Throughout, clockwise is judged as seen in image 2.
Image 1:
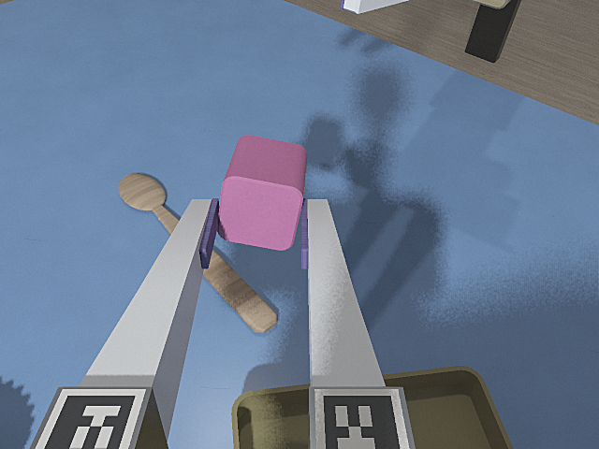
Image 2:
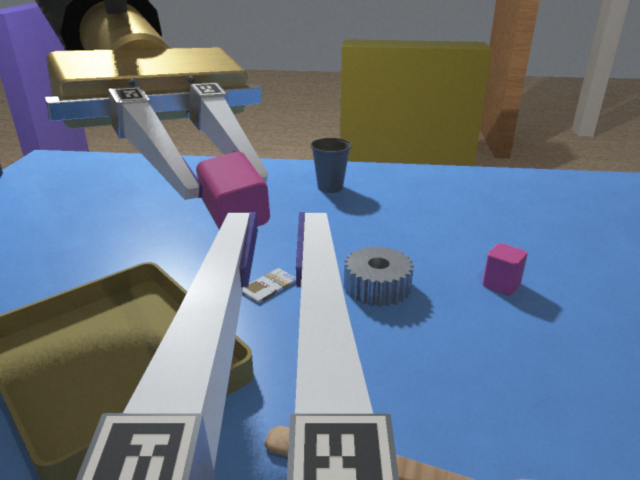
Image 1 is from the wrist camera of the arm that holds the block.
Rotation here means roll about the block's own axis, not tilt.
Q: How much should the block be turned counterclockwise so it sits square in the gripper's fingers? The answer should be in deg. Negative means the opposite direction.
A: -11
